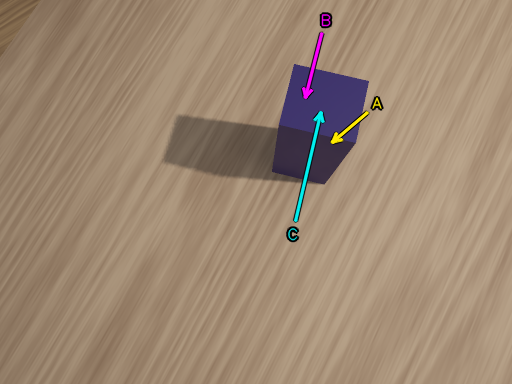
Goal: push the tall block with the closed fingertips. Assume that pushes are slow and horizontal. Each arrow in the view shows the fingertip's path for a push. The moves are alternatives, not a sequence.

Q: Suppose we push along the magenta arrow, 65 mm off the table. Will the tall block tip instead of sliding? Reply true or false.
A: true

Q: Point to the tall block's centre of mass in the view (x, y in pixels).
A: [311, 134]

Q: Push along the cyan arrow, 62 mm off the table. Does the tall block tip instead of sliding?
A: Yes
